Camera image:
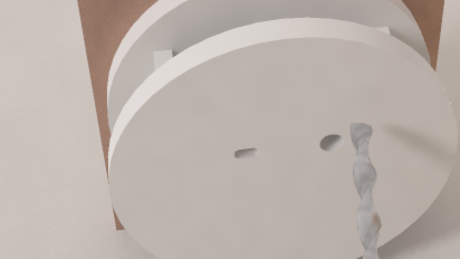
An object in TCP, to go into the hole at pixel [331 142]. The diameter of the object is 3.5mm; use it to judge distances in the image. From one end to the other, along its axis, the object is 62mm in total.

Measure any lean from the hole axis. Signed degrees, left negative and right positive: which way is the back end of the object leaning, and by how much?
-9°

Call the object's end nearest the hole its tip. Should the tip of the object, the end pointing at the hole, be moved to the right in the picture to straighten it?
No

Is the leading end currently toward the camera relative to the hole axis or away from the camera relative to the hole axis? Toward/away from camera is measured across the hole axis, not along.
toward

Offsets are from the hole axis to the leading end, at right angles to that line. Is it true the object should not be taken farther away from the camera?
No
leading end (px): [360, 126]
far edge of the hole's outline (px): [334, 150]
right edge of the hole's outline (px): [343, 139]
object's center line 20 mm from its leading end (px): [370, 233]
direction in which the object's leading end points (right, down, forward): [0.00, -0.60, 0.80]
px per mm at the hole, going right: 6.2
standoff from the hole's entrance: 3.7 mm
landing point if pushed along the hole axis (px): [355, 109]
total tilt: 9°
